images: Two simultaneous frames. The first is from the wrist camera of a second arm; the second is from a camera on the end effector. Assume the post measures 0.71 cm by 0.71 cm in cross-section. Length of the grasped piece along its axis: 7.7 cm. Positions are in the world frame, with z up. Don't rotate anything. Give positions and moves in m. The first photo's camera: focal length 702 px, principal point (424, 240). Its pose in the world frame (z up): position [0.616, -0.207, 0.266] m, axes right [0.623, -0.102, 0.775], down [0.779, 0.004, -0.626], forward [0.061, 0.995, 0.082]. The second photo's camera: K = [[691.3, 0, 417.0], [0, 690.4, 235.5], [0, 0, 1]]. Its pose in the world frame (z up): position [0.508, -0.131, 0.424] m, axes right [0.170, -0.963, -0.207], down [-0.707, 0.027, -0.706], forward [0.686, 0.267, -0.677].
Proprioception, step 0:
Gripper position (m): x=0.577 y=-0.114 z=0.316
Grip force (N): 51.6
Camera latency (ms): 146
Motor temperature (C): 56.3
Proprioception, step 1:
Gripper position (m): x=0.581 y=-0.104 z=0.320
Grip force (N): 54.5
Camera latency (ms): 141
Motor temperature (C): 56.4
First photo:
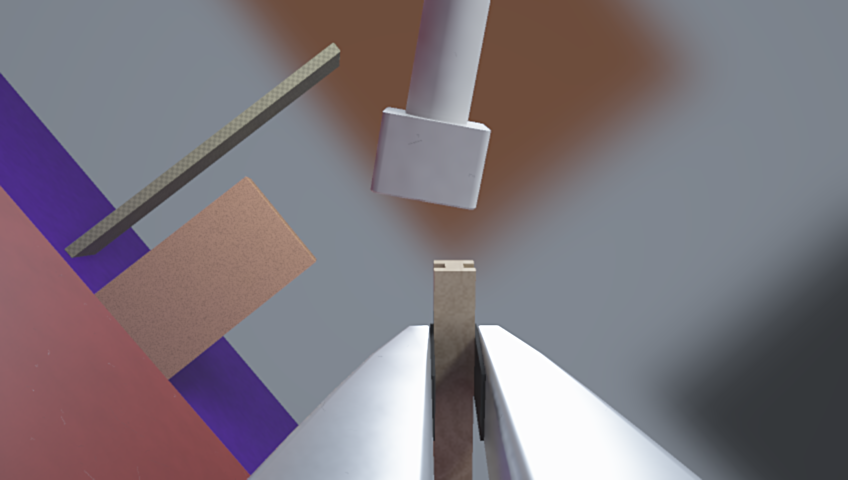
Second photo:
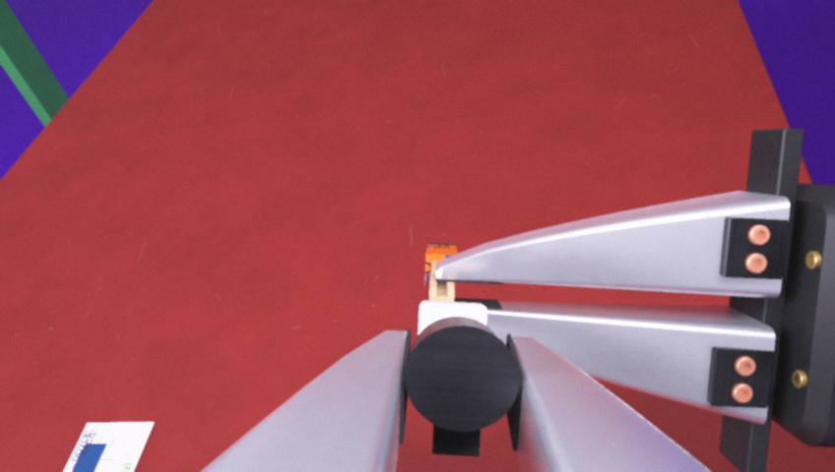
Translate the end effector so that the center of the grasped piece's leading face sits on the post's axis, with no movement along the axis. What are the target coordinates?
x=0.584 y=-0.102 z=0.325
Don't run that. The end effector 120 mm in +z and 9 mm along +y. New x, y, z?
x=0.581 y=-0.095 z=0.440
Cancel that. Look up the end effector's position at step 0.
x=0.577 y=-0.114 z=0.316
